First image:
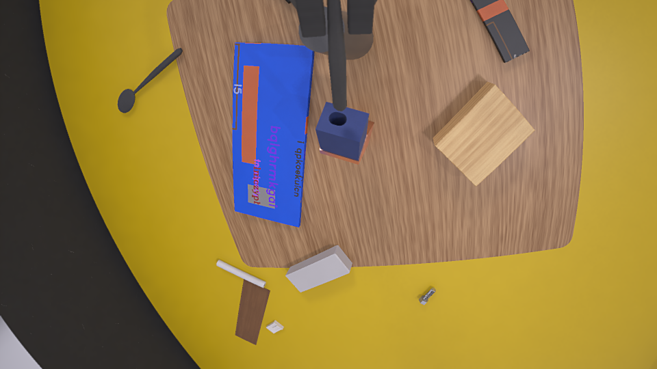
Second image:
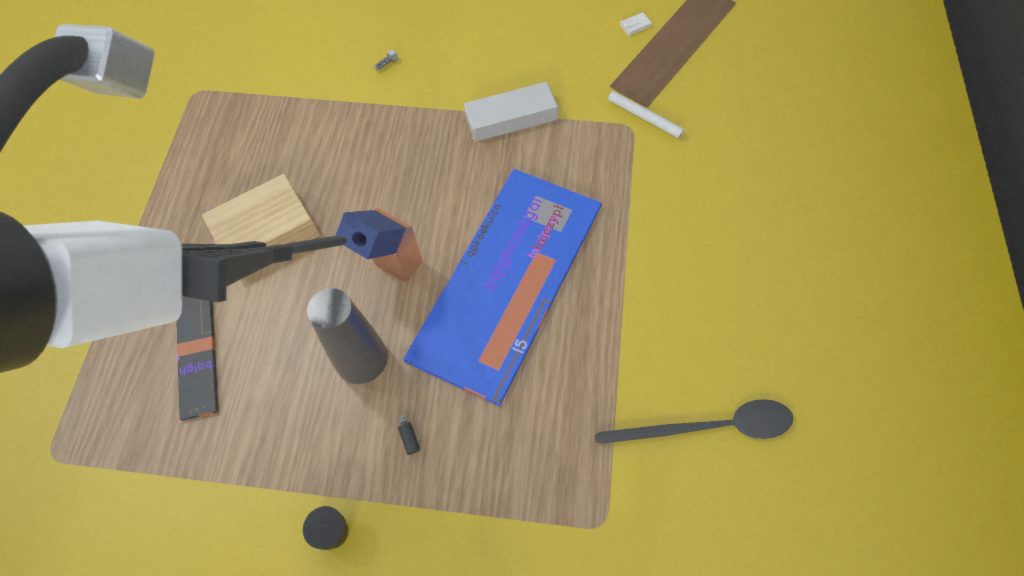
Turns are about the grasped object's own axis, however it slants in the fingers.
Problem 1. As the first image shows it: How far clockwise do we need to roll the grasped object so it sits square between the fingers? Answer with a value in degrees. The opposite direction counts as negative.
-14
